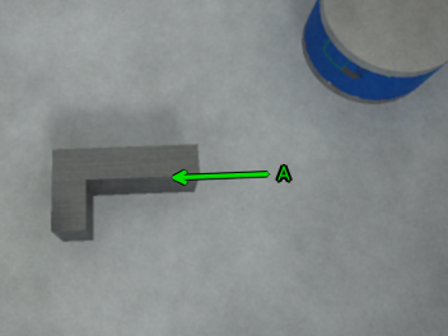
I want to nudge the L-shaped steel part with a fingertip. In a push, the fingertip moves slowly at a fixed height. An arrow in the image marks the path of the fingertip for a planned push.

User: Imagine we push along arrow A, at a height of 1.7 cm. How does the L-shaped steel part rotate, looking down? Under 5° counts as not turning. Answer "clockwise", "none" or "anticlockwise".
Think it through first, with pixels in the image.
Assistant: The push goes from [266, 174] to [174, 177].
In the image, it goes mostly left.
The center of mass is at [113, 182].
The push's line passes through the center of mass.
Pushing left, through the center of mass, slides it with almost no turn.
Answer: none
